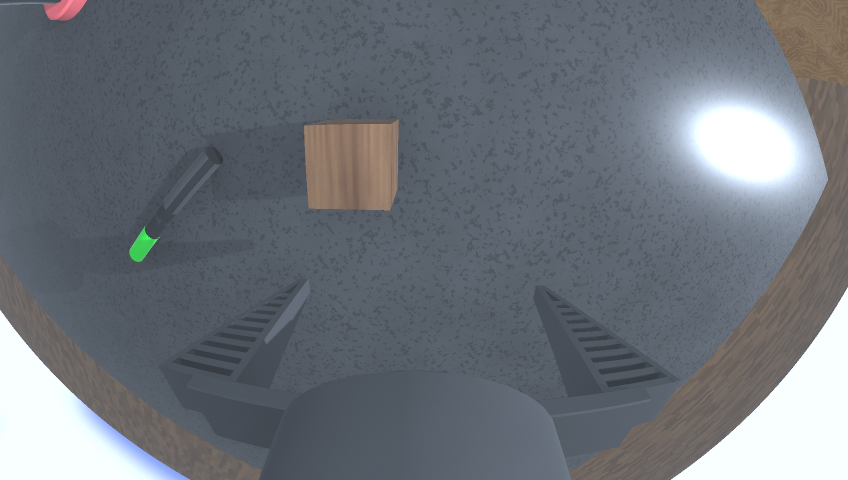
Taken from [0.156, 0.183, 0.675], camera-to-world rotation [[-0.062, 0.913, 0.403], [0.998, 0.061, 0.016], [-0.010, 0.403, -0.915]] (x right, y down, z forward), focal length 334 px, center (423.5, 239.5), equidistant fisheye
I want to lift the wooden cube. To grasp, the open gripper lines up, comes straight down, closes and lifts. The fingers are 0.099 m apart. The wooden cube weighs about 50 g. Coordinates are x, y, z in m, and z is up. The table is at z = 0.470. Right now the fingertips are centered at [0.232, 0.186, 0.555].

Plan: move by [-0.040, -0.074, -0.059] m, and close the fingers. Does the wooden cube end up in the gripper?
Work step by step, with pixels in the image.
Open fingertips: [226, 166] and [383, 162]
Their height above the table: 0.026 m
Way in: a finger hits the wooden cube at [386, 174].
Answer: No.

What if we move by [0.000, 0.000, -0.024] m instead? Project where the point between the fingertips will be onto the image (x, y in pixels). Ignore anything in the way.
[422, 263]

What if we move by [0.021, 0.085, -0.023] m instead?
[572, 305]

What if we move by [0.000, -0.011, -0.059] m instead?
[405, 234]

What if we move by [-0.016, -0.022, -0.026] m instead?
[378, 229]
